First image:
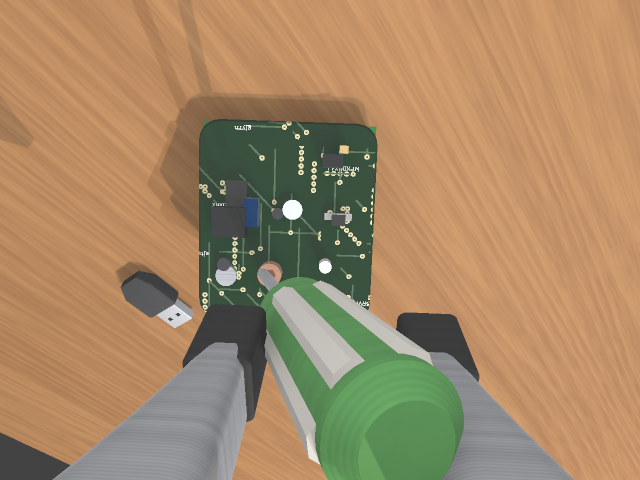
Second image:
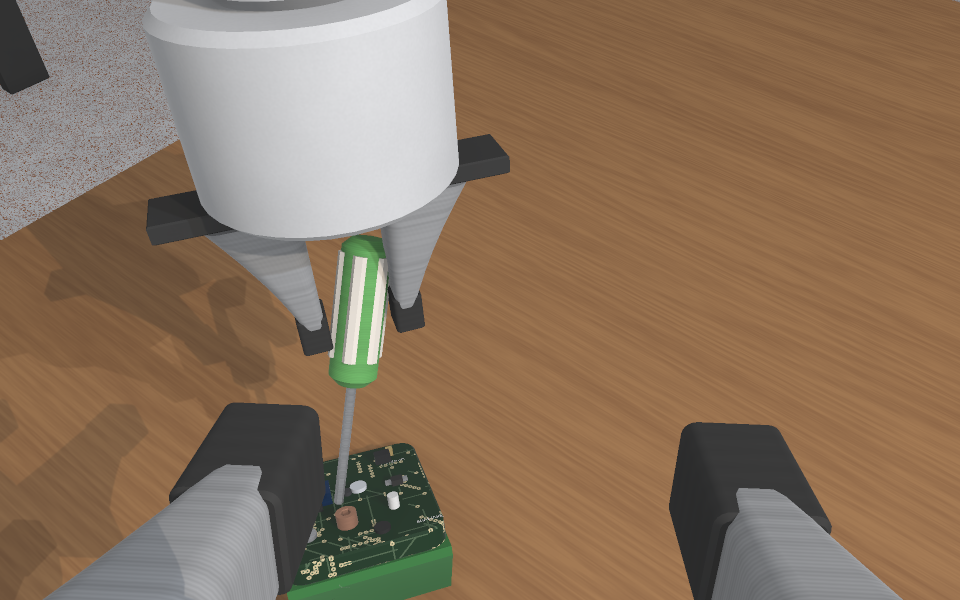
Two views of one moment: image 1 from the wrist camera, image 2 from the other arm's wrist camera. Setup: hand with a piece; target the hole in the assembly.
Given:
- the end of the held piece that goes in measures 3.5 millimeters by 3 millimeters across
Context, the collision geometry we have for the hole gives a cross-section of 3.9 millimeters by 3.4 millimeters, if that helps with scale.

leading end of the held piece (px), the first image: (262, 272)
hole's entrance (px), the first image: (269, 275)
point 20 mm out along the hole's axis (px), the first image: (261, 290)
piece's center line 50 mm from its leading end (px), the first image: (298, 316)
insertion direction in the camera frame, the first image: [0.00, -0.13, 0.99]
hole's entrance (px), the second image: (345, 512)
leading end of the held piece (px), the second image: (338, 502)
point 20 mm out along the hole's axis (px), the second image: (335, 465)
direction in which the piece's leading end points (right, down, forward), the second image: [-0.15, 0.96, 0.24]
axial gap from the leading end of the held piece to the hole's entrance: 3.7 mm
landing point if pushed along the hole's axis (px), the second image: (340, 511)
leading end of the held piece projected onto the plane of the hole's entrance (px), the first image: (263, 270)

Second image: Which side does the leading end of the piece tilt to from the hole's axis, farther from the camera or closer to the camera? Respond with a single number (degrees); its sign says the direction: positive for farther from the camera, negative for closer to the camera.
-1

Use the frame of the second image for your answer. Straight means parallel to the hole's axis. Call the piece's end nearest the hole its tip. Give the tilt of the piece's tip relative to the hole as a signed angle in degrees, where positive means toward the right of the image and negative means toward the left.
-16°

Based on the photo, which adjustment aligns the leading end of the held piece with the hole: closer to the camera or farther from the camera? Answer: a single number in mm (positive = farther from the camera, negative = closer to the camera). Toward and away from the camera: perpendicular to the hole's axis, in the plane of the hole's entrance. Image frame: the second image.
-1.5

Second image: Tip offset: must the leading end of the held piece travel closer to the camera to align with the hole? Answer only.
yes
